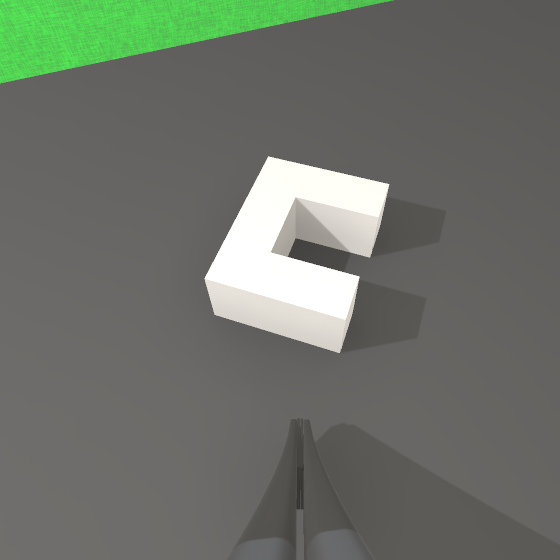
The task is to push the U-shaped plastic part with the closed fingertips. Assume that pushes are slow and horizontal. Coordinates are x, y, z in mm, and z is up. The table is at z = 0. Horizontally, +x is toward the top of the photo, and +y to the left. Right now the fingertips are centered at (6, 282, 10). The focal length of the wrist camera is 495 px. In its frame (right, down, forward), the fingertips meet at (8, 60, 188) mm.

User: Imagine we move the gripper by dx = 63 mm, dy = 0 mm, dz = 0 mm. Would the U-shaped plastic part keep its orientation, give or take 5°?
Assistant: Yes.

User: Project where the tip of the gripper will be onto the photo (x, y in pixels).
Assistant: (296, 296)

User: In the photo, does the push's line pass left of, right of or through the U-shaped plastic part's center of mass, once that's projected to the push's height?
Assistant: Through it

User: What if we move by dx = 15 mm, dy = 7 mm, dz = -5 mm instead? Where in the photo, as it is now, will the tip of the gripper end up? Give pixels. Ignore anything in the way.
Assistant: (282, 403)

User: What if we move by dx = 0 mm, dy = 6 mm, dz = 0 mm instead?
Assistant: (282, 437)

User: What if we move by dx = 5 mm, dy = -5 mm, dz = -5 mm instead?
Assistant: (312, 428)
